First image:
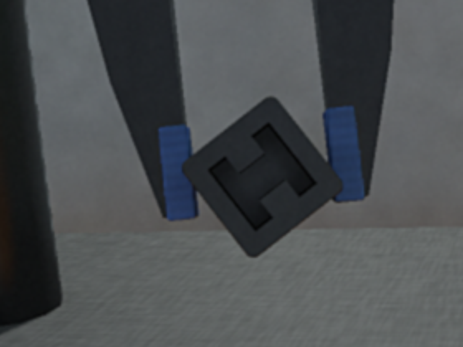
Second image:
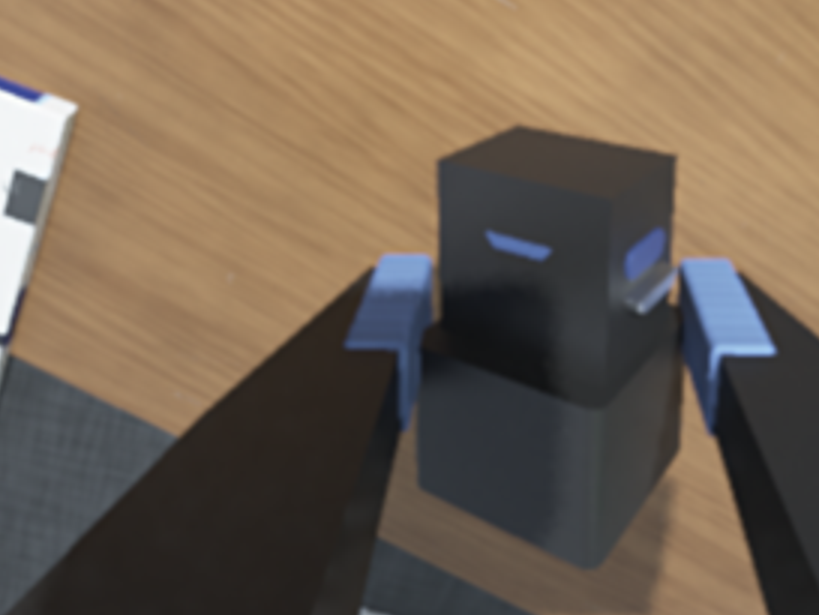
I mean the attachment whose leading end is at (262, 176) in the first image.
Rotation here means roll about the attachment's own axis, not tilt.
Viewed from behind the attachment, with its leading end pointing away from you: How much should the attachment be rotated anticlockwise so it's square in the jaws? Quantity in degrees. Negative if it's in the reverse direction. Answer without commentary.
32

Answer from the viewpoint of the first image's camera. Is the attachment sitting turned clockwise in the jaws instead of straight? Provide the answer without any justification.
no

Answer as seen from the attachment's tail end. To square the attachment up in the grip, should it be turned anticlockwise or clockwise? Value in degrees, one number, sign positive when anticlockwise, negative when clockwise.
32
